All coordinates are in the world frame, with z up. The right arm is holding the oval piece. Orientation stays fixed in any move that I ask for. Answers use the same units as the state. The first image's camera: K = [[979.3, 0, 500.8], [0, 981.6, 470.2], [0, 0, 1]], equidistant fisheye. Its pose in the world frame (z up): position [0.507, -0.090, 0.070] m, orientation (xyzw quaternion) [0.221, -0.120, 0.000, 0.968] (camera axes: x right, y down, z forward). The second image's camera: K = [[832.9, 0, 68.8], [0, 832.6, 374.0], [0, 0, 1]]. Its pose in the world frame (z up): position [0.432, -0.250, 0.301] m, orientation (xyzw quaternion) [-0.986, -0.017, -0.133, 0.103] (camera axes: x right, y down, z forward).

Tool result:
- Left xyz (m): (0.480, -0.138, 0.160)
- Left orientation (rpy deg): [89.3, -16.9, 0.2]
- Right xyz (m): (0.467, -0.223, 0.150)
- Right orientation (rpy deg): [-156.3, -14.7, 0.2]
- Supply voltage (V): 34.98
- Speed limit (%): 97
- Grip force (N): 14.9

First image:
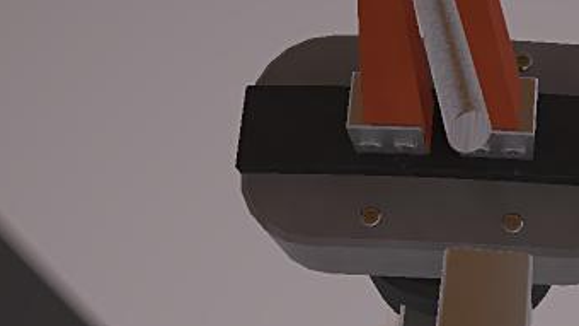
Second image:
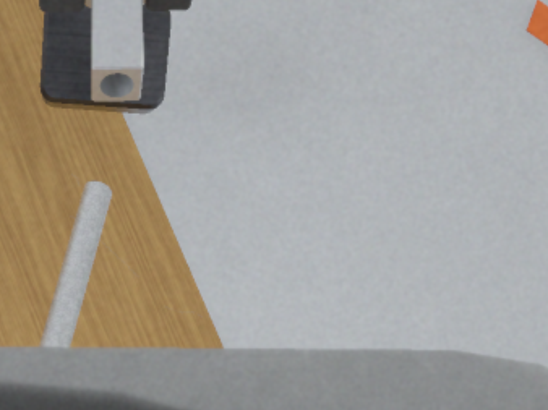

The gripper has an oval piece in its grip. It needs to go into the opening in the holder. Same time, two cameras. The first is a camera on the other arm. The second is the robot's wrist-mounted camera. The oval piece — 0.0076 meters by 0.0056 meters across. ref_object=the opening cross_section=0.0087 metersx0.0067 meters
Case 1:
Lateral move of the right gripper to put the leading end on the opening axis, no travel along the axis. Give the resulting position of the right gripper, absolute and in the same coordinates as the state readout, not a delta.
(0.469, -0.223, 0.155)
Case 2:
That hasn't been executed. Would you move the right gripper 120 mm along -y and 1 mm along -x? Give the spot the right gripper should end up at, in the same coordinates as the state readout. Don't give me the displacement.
(0.466, -0.343, 0.150)
